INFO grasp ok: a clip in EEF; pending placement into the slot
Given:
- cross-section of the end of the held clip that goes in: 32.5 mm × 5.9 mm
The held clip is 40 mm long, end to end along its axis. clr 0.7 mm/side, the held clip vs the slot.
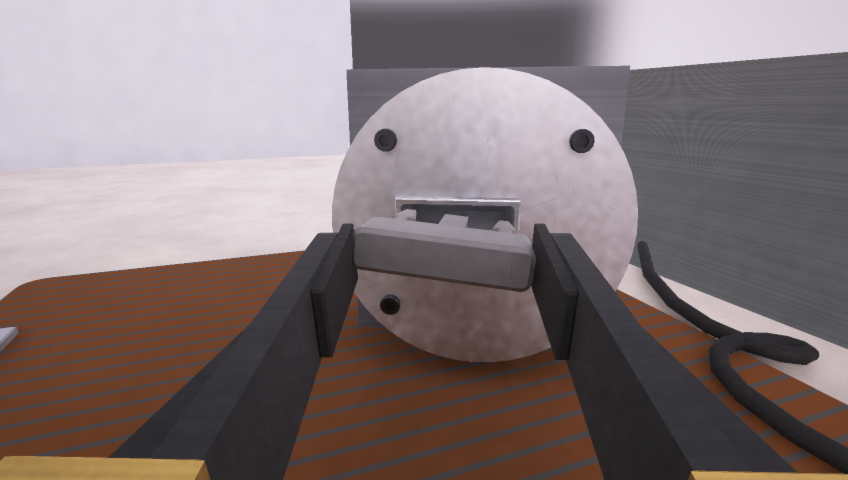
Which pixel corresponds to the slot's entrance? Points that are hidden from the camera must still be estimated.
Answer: [456, 217]
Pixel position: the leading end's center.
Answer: [455, 225]
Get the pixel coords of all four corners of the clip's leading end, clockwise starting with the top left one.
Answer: [405, 208], [510, 221], [507, 242], [403, 229]
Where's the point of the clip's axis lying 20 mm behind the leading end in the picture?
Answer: [449, 239]
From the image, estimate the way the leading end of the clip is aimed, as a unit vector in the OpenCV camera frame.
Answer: [0.14, -0.20, 0.97]
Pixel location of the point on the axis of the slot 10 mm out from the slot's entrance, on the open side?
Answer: [454, 225]
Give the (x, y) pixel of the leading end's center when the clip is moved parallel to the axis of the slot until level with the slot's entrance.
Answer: [457, 217]
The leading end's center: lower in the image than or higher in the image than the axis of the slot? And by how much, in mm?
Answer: 0.1 mm lower
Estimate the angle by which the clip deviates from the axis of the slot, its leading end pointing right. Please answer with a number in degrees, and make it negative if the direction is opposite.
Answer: 2
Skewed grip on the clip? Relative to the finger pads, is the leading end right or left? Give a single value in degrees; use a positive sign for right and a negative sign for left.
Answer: 6
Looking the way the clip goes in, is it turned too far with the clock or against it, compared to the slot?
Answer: With it
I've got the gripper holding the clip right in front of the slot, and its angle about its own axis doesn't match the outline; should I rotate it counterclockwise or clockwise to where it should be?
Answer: Rotate it 5° counterclockwise.
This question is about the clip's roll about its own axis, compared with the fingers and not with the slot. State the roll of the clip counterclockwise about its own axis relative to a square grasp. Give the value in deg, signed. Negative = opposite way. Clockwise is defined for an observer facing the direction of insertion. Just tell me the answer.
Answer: -6
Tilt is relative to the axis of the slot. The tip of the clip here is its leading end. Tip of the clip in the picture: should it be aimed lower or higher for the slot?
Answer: higher
